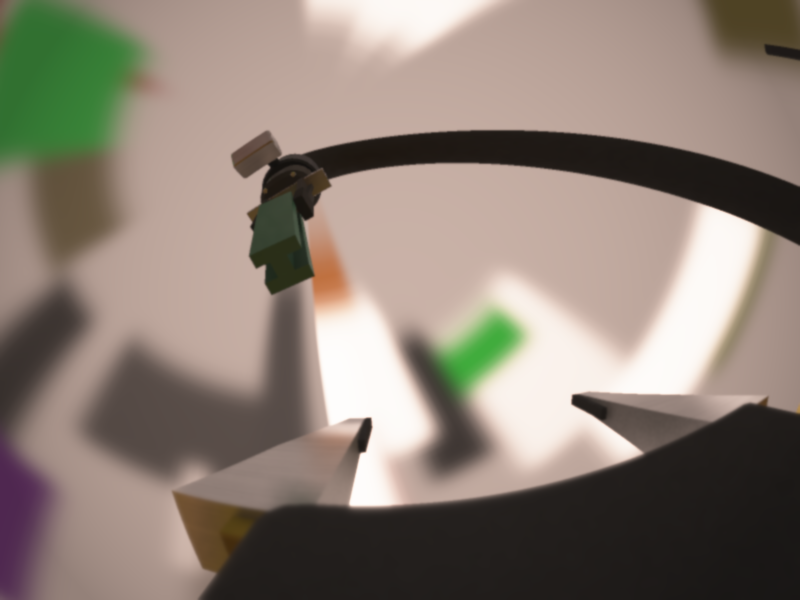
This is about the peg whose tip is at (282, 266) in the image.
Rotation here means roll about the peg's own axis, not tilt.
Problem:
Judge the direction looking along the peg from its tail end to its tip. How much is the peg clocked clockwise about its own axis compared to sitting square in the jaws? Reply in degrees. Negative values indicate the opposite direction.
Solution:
-8
